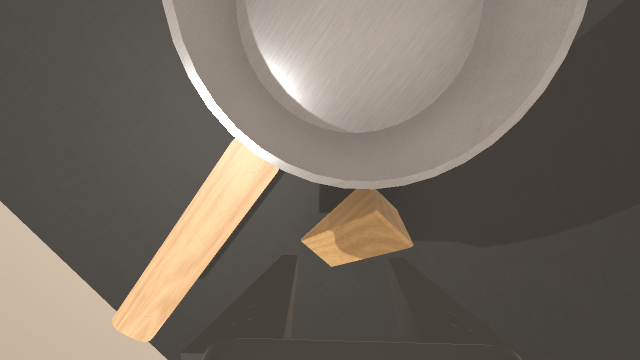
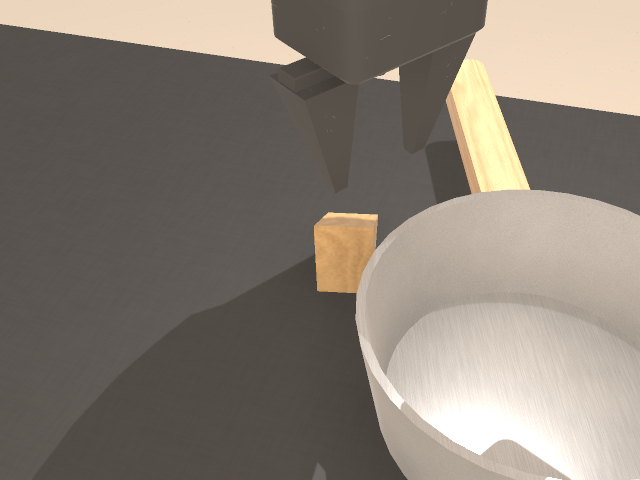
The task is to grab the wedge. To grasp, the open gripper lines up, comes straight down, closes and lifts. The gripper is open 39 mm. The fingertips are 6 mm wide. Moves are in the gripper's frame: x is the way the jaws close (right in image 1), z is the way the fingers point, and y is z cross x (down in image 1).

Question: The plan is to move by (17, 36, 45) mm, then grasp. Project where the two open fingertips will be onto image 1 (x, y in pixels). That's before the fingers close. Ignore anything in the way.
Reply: (332, 269) and (396, 271)

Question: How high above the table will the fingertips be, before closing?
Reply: 13 mm

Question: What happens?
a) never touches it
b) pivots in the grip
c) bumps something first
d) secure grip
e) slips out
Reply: a

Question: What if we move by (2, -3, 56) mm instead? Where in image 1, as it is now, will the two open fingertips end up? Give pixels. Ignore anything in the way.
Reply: (308, 202) and (373, 203)

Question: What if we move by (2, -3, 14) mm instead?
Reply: (304, 239) and (386, 241)

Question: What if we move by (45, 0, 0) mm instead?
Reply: (400, 263) and (489, 265)

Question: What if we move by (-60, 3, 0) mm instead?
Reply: (163, 263) and (250, 266)
